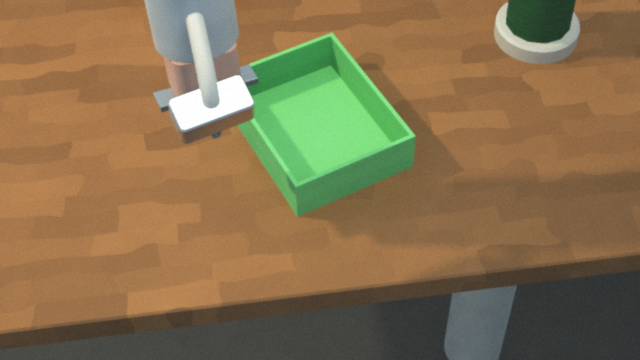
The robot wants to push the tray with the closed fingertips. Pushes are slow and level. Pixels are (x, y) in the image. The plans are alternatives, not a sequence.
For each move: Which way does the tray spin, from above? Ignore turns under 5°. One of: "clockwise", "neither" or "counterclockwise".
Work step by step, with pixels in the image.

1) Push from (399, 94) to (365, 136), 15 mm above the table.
Center of mass: (315, 125)
Looking along the push, its line passes 50 mm left of the center of mass.
Pushing on the left turns it clockwise.
Answer: clockwise

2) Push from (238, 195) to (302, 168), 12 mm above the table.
Center of mass: (315, 125)
Looking along the push, its line passes 41 mm right of the center of mass.
Pushing on the right turns it counterclockwise.
Answer: counterclockwise

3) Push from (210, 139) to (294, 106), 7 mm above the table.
Center of mass: (315, 125)
Looking along the push, its line passes 40 mm left of the center of mass.
Pushing on the left turns it clockwise.
Answer: clockwise

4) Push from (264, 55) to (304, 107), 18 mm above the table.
Center of mass: (315, 125)
Looking along the push, its line passes 1 mm left of the center of mass.
That leaves almost no lever to turn it.
Answer: neither

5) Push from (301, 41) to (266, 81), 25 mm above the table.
Center of mass: (315, 125)
Looking along the push, its line passes 70 mm right of the center of mass.
Pushing on the right turns it counterclockwise.
Answer: counterclockwise
